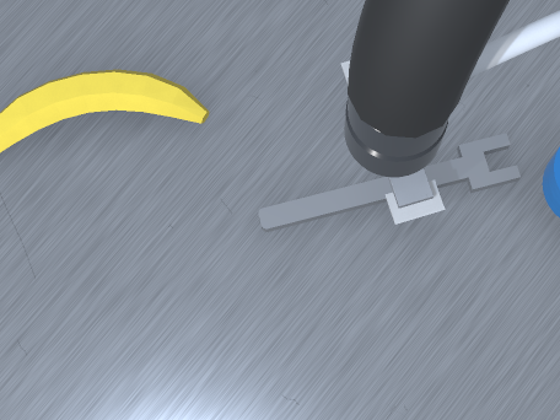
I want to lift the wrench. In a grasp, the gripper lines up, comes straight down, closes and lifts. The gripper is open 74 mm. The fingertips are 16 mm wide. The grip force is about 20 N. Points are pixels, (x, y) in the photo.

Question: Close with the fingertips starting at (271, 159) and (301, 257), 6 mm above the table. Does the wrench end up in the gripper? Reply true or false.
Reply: true
